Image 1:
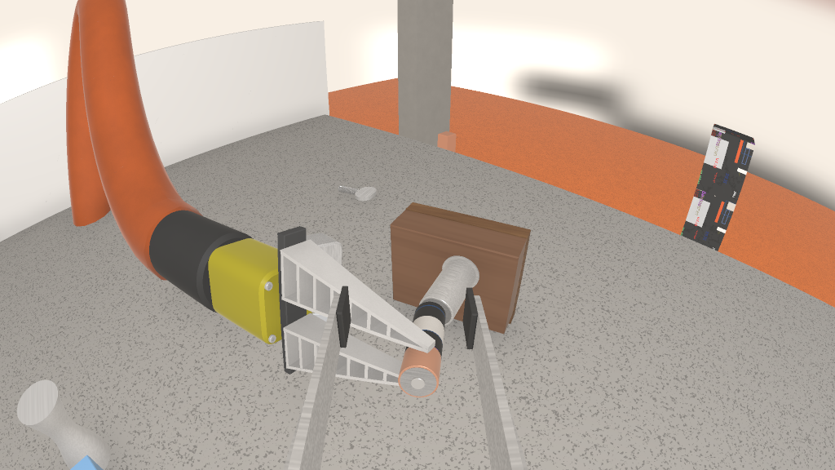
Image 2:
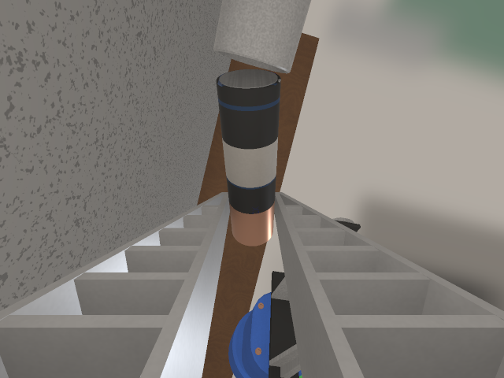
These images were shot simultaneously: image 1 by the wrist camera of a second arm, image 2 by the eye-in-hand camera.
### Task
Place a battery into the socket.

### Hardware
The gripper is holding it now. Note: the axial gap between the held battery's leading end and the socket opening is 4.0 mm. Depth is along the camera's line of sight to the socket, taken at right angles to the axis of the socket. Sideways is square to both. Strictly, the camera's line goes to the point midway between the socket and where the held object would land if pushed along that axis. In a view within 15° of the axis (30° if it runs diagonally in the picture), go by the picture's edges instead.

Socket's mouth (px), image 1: (435, 311)
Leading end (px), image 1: (430, 315)
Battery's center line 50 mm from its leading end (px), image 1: (421, 363)
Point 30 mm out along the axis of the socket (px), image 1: (413, 345)
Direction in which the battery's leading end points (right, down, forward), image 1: [0.11, -0.29, 0.95]
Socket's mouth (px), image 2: (252, 62)
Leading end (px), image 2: (248, 77)
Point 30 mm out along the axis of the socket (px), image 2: (228, 162)
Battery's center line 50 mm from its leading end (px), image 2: (252, 205)
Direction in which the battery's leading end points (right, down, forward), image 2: [-0.02, -0.76, -0.65]
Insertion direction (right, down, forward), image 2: [0.26, -0.90, -0.36]
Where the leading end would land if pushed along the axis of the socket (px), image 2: (252, 62)
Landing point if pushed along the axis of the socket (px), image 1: (433, 311)

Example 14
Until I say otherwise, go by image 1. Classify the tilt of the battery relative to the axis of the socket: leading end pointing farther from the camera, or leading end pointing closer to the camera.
Farther

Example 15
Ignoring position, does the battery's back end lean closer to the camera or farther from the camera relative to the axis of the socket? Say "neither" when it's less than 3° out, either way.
Closer

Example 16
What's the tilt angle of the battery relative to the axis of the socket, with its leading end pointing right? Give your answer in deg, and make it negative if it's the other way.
-11

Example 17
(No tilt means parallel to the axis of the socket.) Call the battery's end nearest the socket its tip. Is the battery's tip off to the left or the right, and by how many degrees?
The left, 11°

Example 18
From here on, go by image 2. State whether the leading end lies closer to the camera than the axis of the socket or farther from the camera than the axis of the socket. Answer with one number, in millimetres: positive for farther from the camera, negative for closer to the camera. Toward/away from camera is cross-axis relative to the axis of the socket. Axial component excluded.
-1.8

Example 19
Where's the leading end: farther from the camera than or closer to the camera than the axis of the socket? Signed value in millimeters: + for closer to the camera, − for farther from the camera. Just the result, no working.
1.8

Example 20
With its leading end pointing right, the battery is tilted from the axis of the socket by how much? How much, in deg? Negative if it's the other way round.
-16
